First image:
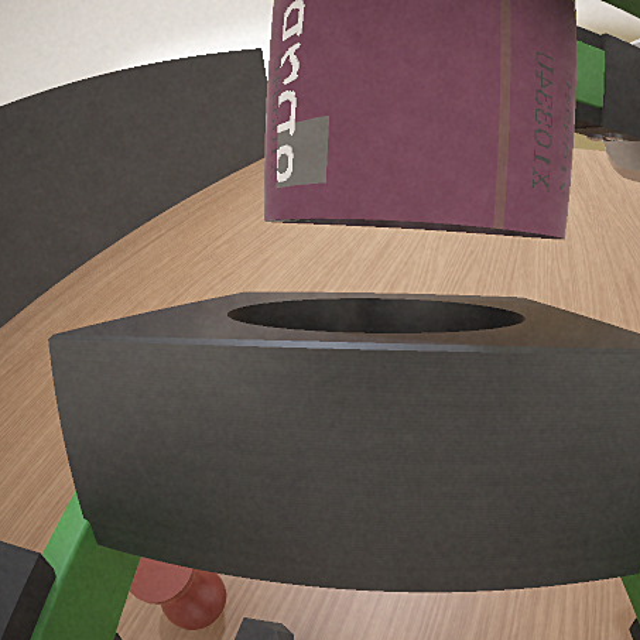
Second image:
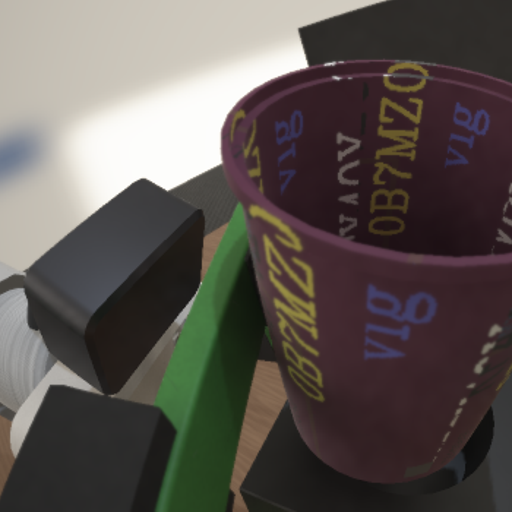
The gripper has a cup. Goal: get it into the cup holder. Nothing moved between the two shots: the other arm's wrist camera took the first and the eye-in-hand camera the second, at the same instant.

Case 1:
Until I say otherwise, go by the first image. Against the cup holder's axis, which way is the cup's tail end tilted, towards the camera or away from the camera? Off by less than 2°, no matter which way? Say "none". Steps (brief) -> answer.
Tip at (414, 226)
30 mm back along its center line: (424, 24)
If it were straight, that would be at (416, 30)
The difference has a component of 6.5 px towards the camera
At about 3.34 px/mm, that's 6.5 / 3.34 = 1.9 mm
Its tail end leans asin(1.9 / 30) = 4° that way, so its tip points away from the camera
Answer: towards

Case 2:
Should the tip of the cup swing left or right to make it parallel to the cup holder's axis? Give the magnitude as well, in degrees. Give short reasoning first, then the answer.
Tip at (414, 226)
30 mm back along its center line: (424, 24)
If it were straight, that would be at (416, 30)
The difference has a component of 7.3 px right
At about 6.99 px/mm, that's 7.3 / 6.99 = 1.0 mm
Its tail end leans asin(1.0 / 30) = 2° that way, so its tip points left
Answer: right, 2°

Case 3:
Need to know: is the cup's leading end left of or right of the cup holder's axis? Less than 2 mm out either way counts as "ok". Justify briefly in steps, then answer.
Tip at (414, 226), cup holder at (376, 309)
Gap along the axis ≈ 12.1 mm
Pushed straight in, it lands at (412, 315)
Its miss has a component of 36.5 px right
Scale that way ≈ 6.99 px/mm
Offset = 36.5 / 6.99 = 5.2 mm
Answer: right

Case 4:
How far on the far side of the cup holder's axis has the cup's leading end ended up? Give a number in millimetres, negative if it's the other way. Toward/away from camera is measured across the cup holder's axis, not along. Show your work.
The first image: tip at (414, 226), cup holder at (376, 309)
The second image: tip at (384, 398), cup holder at (407, 412)
Let g be the gap along the axis, d the offset away from the first image's camera, and s the offset to the right in the first image
s ≈ 5.2 mm
In the first image it looks 11.3 mm out along the axis: 0.99 g + 0.11 d = 11.3
In the second image it looks -5.5 mm across the axis (right is positive): 1.0 d + 0.08 s = -5.5
Solving: g = 12.1 mm, d = -5.9 mm
Answer: -5.9
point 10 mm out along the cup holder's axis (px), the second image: (414, 392)
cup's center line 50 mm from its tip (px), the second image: (410, 220)
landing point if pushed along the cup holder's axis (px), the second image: (377, 422)

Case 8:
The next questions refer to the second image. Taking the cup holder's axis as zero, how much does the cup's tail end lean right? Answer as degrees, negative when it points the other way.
-4

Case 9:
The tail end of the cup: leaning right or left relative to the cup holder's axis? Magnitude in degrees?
left, 4°
